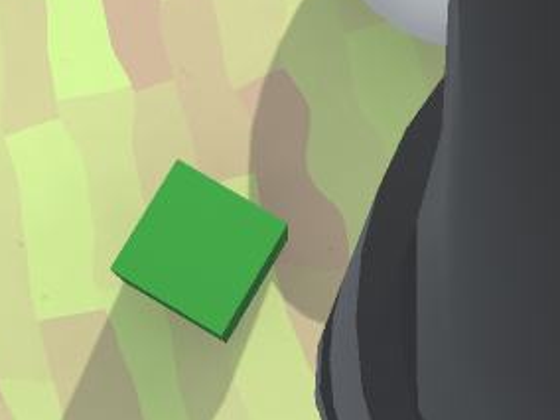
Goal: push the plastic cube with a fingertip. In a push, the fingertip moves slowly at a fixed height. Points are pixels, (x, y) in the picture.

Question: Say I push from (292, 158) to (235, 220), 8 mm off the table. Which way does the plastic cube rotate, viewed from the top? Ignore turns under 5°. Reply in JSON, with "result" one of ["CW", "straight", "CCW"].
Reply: {"result": "straight"}
